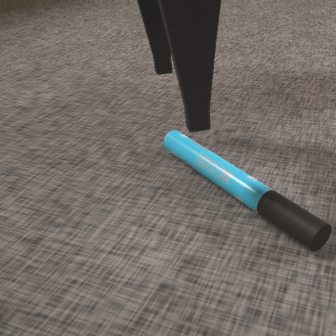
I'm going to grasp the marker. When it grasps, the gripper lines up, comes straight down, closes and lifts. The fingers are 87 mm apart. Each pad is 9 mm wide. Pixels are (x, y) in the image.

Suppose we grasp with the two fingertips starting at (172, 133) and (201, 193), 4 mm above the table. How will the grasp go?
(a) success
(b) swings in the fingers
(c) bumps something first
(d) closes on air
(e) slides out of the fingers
e
